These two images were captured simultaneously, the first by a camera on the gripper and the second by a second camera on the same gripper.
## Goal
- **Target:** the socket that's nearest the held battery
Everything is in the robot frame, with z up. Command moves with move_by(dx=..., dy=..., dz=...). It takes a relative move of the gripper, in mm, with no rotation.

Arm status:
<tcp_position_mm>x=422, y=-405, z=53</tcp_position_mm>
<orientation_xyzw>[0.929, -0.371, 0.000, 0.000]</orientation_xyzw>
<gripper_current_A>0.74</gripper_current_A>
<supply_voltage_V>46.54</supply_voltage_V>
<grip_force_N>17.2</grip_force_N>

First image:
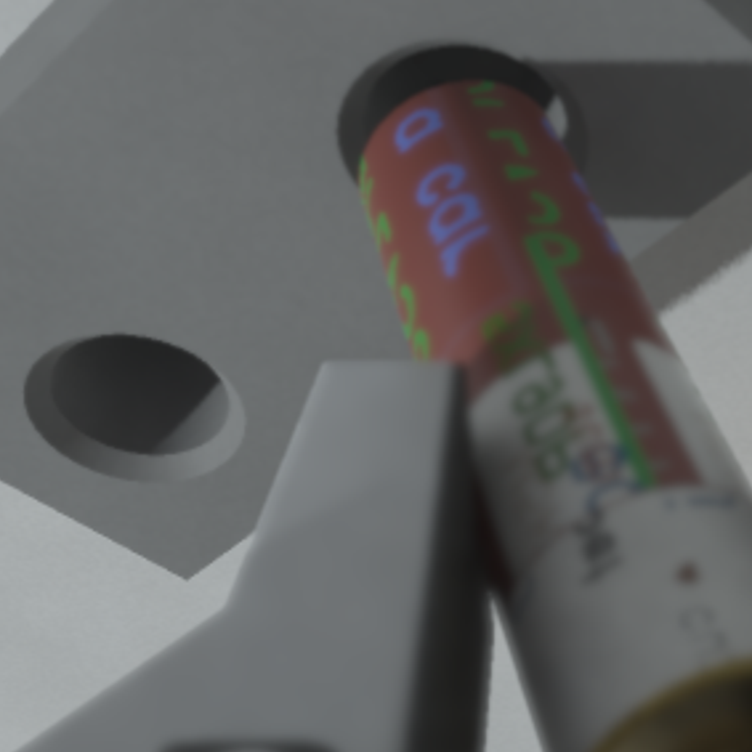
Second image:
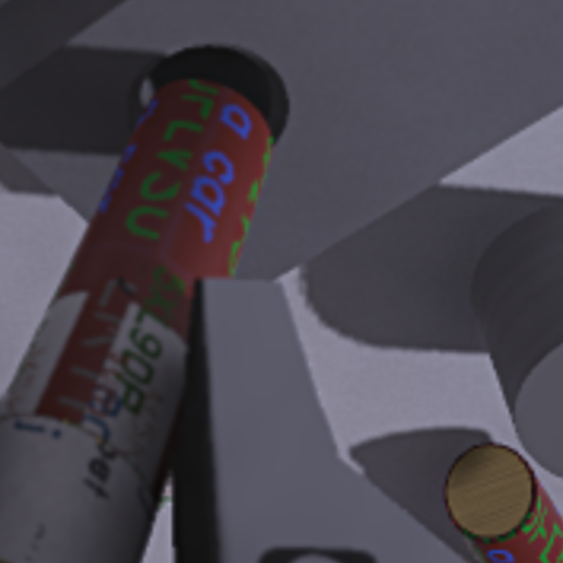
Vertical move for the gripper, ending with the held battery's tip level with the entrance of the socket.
move_by(dx=0, dy=0, dz=-3)
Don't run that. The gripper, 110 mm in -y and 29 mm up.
move_by(dx=0, dy=-110, dz=29)
